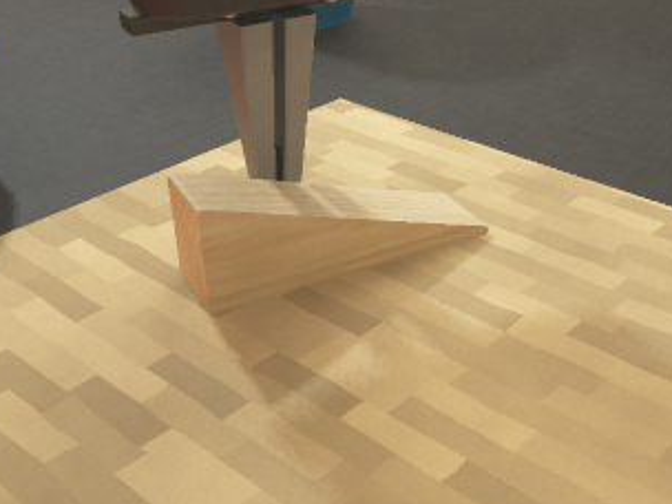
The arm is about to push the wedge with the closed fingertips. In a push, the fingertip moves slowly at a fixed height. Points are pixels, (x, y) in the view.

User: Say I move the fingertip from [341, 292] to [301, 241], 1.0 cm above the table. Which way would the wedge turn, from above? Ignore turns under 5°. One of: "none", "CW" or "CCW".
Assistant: none
